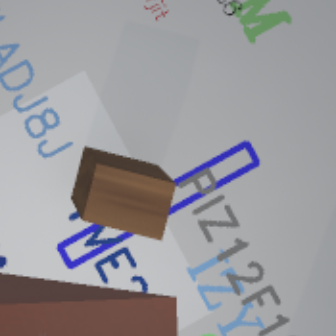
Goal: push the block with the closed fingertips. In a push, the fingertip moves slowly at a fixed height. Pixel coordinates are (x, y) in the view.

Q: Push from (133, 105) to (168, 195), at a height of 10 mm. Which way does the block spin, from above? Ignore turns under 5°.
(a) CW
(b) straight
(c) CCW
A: a
